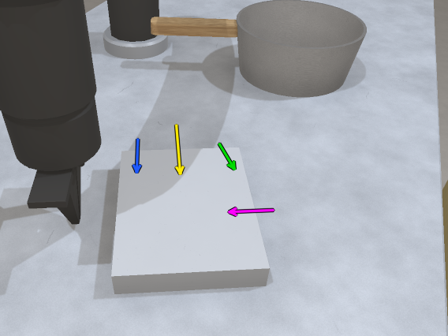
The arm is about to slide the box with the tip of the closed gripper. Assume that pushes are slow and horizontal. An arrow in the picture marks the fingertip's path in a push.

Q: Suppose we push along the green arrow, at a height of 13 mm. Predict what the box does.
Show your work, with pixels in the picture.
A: The push goes from (219, 144) to (234, 168).
In the picture, it goes mostly down.
The center of mass is at (185, 210).
The push's line passes right of the center of mass.
Pushing down, right of the center of mass, turns it clockwise.
Answer: It slides, and turns clockwise by about 15° (seen from above).
